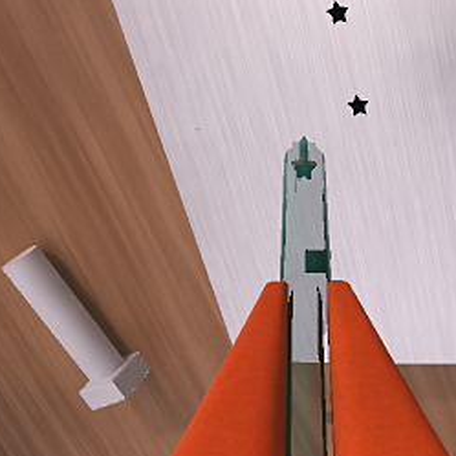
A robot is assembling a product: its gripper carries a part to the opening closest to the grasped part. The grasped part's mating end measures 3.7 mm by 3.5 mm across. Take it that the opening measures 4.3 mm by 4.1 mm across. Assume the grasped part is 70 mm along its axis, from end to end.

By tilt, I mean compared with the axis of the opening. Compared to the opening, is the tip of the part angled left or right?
Left.

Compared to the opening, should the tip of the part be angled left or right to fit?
Right.

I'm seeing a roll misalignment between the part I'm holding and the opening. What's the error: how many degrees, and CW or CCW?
17° CW

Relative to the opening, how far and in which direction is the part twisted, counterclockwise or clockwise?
It's twisted 17° clockwise.

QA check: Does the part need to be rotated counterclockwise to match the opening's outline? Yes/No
Yes

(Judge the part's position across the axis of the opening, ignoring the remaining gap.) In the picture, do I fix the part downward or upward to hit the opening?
Fix it downward in the picture.

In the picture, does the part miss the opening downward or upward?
It misses upward in the picture.

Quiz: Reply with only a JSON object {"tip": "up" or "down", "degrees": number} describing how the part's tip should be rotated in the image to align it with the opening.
{"tip": "down", "degrees": 2}
